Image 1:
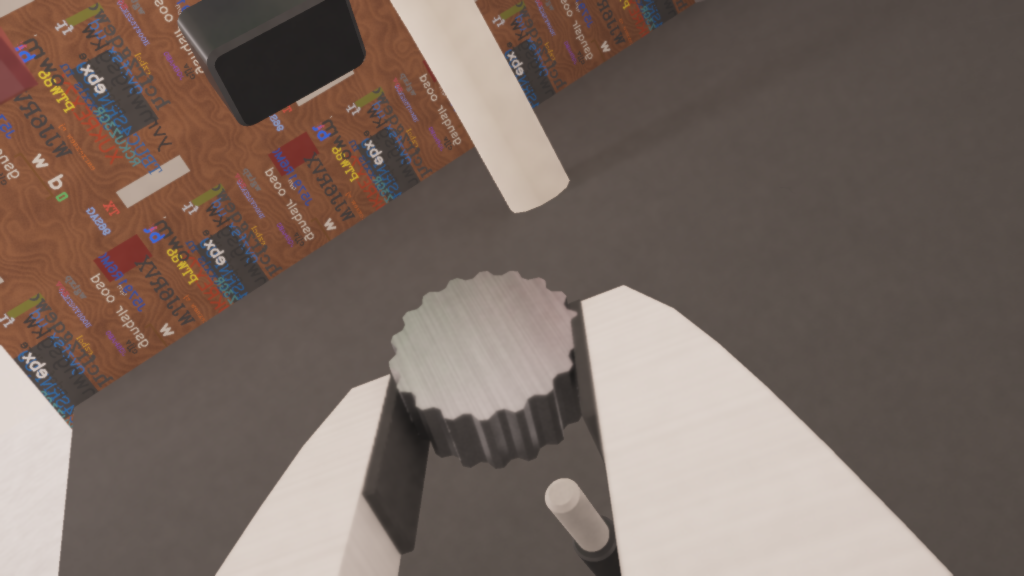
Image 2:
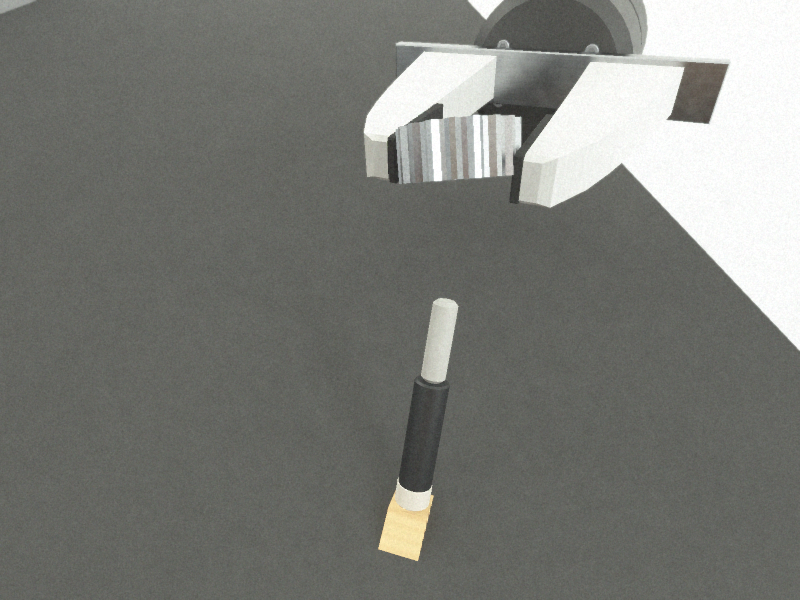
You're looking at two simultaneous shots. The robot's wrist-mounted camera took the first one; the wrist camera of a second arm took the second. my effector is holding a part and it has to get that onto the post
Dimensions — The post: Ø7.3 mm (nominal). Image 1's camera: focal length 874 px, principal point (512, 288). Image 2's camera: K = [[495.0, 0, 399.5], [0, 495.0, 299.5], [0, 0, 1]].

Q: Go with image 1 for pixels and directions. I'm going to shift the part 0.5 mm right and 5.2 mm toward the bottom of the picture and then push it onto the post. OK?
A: Not yet. Swing the part's tail end 11° left and 7° toward the bottom of the picture, pivoting on its leading end. Then make that move, and push it straight on.
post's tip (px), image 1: (560, 493)
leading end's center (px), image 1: (498, 390)
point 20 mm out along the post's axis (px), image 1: (527, 450)
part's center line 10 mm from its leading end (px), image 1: (487, 353)
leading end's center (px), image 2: (459, 179)
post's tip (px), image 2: (446, 300)
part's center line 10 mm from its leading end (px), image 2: (458, 139)
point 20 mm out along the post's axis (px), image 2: (458, 230)
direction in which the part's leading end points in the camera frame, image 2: [0.07, 0.97, 0.22]
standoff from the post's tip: 33.5 mm
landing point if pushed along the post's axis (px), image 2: (438, 303)
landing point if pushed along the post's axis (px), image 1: (557, 469)
